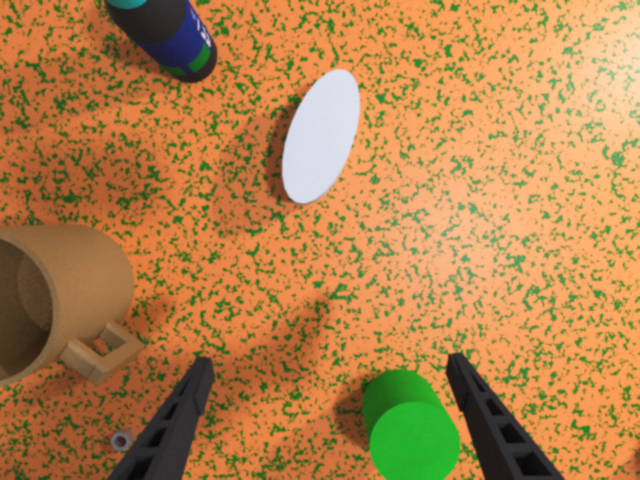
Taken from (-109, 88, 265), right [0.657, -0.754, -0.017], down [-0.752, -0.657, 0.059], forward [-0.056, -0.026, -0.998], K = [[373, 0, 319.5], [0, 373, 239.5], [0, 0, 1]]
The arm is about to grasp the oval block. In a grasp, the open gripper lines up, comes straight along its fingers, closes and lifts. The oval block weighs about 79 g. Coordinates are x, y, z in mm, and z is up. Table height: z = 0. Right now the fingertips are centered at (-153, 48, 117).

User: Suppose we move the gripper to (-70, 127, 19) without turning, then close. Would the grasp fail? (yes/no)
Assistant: no

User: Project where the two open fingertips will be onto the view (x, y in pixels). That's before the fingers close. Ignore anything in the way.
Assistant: (248, 134) and (393, 130)
